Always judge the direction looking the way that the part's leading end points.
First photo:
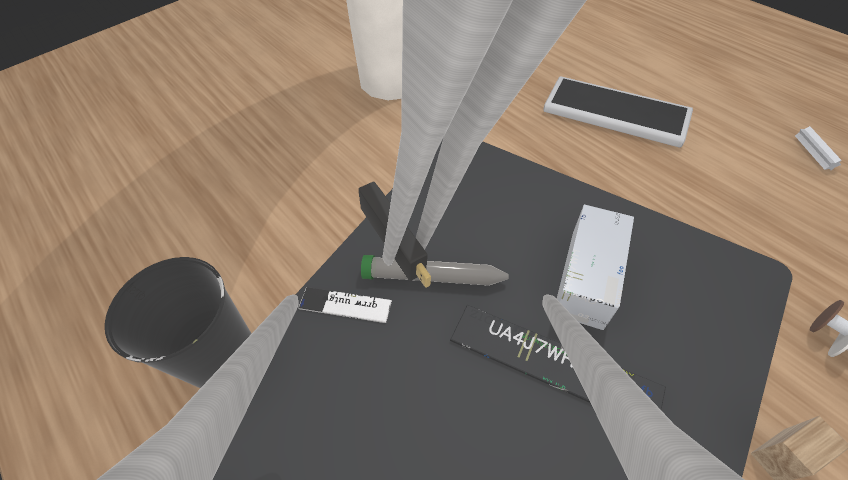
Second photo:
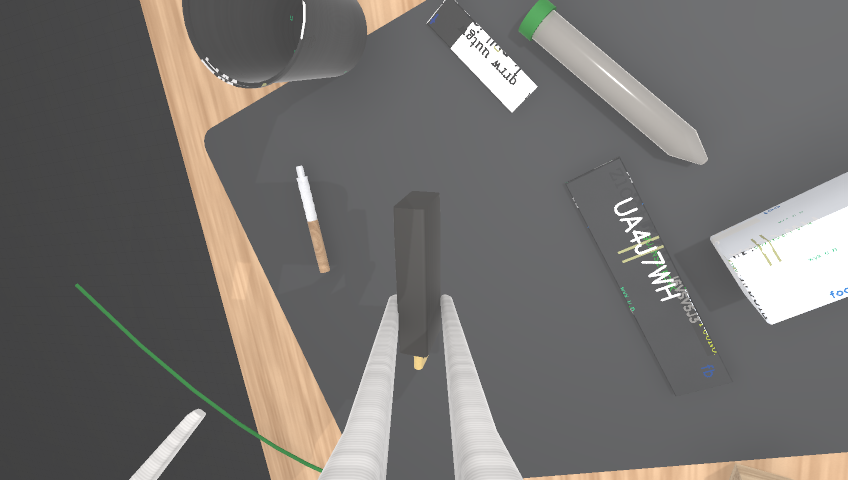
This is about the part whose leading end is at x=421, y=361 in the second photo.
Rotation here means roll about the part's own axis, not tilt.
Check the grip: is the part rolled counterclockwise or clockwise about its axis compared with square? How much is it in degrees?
clockwise, 17.0°
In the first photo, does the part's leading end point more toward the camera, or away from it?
toward
